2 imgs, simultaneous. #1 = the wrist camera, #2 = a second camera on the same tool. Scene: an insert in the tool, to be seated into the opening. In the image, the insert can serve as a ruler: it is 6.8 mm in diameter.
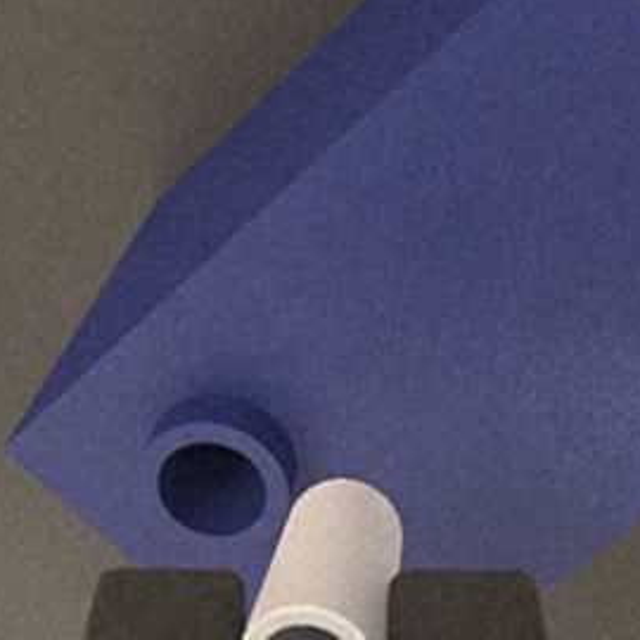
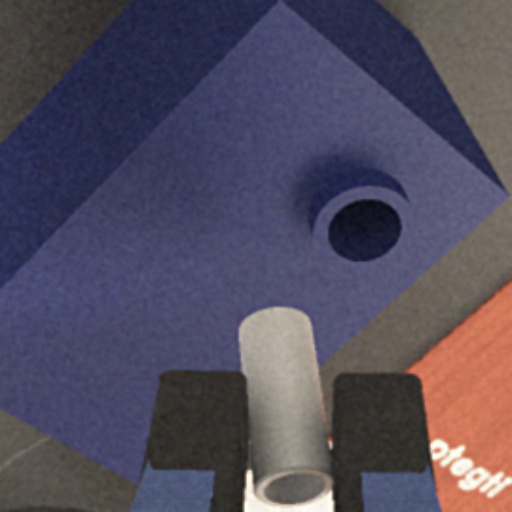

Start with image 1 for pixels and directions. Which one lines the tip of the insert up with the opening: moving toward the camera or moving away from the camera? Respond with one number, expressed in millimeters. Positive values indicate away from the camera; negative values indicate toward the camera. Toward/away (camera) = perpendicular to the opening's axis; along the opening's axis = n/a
6.5
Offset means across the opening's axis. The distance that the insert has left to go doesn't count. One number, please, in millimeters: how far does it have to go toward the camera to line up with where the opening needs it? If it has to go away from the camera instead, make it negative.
-6.5 mm
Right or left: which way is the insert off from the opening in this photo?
It's off to the right.
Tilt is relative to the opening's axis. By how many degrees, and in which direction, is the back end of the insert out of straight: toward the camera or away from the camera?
15.0°, toward the camera
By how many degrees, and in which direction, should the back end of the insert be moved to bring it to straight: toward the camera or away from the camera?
15.0°, away from the camera
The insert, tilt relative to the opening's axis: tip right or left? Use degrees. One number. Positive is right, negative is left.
3.3
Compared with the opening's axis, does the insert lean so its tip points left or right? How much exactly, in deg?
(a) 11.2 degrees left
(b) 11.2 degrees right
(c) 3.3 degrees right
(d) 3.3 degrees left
c
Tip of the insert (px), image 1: (344, 535)
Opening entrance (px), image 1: (211, 490)
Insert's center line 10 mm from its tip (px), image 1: (322, 618)
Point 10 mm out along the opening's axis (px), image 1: (175, 595)
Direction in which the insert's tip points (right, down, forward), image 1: [0.13, -0.06, 0.99]
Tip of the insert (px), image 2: (275, 329)
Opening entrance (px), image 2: (364, 230)
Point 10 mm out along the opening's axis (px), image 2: (385, 292)
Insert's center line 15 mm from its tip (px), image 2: (293, 480)
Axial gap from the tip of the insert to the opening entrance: 8.7 mm
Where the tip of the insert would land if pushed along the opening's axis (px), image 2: (265, 273)
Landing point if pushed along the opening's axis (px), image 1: (360, 447)
